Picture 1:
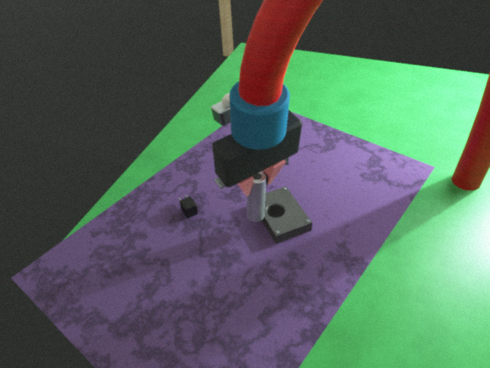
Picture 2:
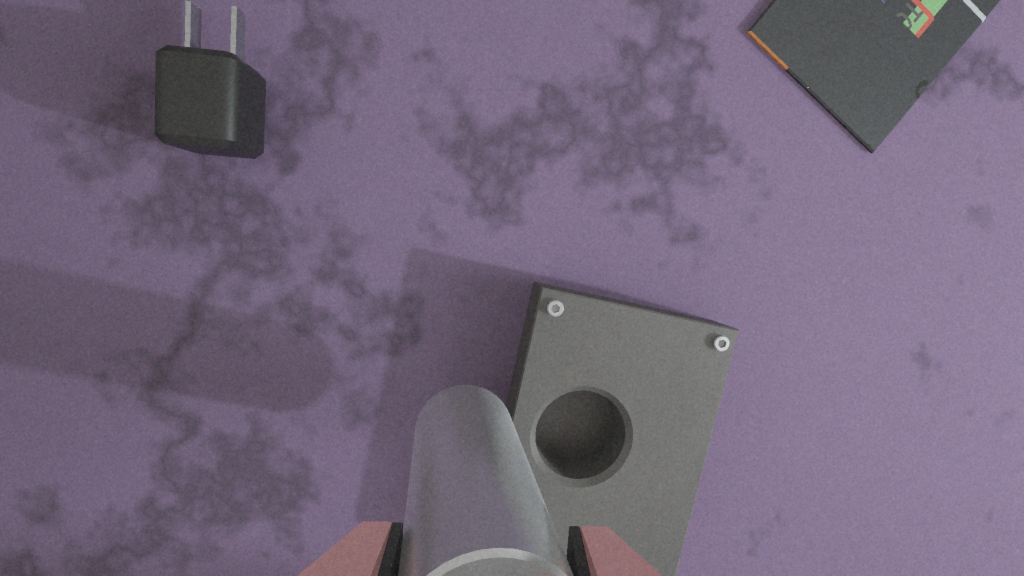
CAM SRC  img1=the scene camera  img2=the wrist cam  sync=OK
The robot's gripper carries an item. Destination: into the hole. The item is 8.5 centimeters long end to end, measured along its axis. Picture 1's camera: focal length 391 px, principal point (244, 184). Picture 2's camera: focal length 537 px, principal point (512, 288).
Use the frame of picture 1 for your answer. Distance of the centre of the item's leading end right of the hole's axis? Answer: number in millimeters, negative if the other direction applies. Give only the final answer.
-33.7

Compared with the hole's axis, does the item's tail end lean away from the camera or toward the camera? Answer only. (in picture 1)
away

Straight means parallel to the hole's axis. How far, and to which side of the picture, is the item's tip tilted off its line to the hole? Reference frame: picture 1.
2° to the left

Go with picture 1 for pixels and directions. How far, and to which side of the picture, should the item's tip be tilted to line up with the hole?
2° to the right

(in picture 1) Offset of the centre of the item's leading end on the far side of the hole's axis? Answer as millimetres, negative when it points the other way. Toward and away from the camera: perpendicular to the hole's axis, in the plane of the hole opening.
-18.1

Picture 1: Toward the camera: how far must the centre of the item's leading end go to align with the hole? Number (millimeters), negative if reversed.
-18.1

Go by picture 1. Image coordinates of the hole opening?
(275, 210)

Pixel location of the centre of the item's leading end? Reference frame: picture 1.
(255, 215)

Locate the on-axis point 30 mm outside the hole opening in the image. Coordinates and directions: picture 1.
(275, 197)

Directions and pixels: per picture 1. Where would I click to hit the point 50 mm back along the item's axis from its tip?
(256, 193)

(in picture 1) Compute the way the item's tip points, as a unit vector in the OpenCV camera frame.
[0.00, 0.74, 0.67]

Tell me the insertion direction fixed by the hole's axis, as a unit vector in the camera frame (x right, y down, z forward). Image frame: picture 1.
[0.04, 0.72, 0.69]

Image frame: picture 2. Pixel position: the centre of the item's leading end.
(464, 432)

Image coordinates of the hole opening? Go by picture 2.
(581, 437)

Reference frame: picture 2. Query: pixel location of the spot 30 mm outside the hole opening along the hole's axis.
(605, 479)

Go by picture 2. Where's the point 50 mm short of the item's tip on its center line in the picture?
(475, 519)

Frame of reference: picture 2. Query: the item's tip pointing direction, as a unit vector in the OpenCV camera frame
[-0.14, -0.10, 0.99]

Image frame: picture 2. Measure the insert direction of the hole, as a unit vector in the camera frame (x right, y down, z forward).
[-0.08, -0.10, 0.99]

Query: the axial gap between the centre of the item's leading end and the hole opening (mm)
7.7 mm

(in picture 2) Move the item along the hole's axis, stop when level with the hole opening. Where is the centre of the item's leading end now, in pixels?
(464, 423)

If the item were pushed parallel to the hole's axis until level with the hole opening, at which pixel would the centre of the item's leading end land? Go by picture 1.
(255, 218)

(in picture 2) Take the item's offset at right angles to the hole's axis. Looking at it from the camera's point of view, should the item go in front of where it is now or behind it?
behind

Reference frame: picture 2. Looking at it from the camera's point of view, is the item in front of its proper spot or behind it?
front

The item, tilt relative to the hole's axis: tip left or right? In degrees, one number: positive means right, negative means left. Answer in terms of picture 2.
-3

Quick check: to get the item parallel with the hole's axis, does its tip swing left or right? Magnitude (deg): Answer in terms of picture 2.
right, 3°

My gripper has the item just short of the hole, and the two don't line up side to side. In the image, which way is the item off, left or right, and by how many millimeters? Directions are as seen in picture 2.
Left, 34.7 mm

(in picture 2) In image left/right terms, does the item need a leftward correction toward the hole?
No
